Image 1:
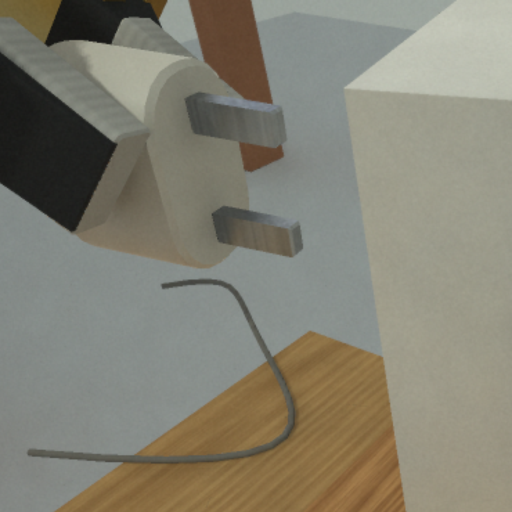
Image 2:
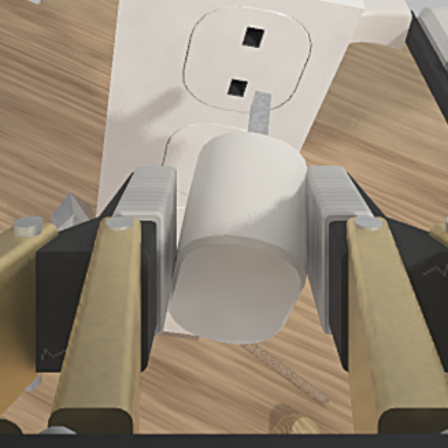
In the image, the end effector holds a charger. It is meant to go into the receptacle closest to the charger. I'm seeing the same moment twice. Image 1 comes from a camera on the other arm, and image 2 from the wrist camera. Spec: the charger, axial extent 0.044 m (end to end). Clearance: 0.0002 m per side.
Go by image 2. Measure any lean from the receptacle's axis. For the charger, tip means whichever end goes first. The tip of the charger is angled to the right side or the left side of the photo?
It is angled to the right side.
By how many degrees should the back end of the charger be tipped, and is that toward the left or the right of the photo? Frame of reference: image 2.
4°, toward the right.
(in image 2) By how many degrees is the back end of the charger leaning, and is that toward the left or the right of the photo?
4°, toward the left.
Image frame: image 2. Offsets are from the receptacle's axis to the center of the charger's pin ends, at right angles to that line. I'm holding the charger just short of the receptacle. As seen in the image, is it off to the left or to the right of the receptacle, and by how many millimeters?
To the right, 2 mm
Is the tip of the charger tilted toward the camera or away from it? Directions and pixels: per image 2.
away
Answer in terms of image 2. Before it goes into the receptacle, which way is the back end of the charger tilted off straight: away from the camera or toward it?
The back end is tilted 4° toward the camera.
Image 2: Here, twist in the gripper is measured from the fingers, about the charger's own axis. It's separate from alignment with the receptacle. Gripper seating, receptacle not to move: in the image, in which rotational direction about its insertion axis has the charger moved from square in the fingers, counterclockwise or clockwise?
Clockwise
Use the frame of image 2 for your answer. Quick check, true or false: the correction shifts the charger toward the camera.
False
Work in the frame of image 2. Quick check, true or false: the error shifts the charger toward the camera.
True
